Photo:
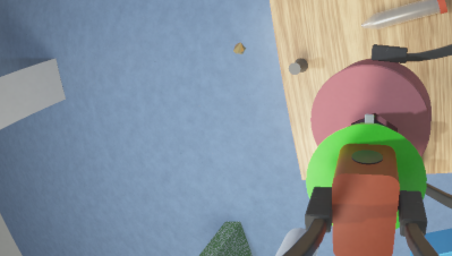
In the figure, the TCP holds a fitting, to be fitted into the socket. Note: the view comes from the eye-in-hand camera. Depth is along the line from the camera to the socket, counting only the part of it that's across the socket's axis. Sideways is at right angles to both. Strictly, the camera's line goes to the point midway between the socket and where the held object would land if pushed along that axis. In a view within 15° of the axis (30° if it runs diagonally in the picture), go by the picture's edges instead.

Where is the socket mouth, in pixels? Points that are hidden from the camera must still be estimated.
(373, 138)
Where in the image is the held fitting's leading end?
(368, 139)
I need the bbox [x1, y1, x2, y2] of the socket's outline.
[350, 114, 397, 161]
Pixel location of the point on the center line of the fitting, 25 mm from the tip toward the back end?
(367, 156)
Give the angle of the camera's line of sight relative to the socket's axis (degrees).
22
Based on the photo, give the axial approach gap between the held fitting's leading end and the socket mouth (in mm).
3
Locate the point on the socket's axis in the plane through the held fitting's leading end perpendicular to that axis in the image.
(372, 139)
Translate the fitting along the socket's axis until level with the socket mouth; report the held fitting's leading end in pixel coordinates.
(369, 138)
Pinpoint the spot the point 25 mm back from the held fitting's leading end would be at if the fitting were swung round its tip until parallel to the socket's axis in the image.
(359, 155)
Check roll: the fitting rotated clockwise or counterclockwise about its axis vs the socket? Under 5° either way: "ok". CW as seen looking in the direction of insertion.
ok
